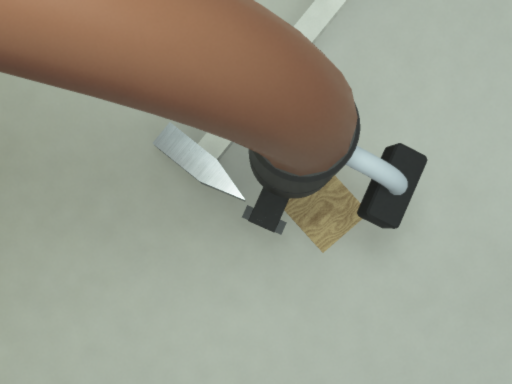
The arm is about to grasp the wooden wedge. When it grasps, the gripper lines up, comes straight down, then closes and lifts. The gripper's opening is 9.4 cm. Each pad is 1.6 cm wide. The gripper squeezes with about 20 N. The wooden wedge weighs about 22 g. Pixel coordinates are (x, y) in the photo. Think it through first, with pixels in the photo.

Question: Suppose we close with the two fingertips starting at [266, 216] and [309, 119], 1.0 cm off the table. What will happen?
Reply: Way in: clear.
Between the pads: nothing. They close 0.6 cm short of it.
Answer: The fingers miss it, and close on air.
